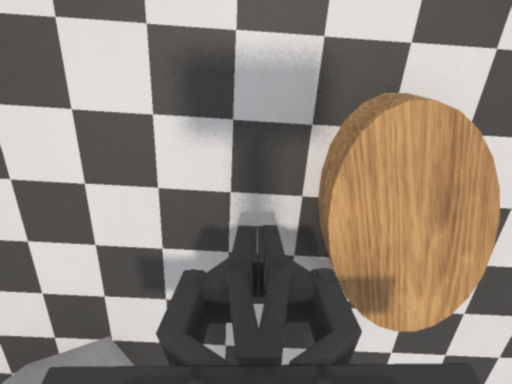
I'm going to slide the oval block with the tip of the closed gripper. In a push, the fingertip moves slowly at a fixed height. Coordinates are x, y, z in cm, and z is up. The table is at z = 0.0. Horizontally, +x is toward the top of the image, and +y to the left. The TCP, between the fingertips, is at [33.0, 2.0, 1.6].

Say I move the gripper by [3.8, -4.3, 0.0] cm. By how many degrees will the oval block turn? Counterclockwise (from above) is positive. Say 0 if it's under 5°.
-28
